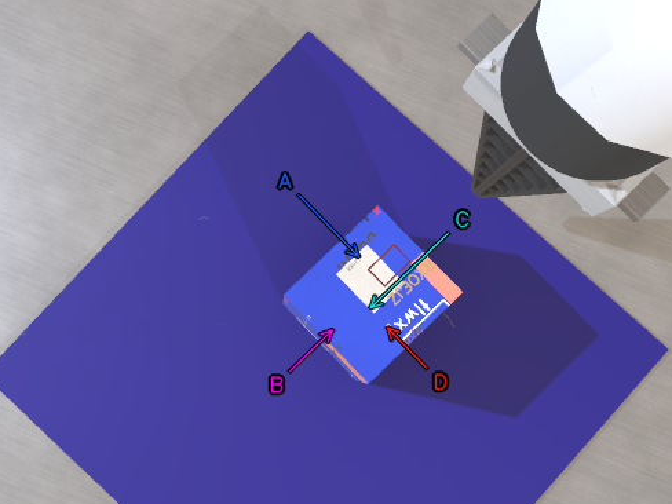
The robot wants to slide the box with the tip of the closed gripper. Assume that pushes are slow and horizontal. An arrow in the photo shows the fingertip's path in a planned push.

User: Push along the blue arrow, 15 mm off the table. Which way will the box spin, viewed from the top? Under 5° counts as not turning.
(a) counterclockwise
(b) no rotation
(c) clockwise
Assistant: c
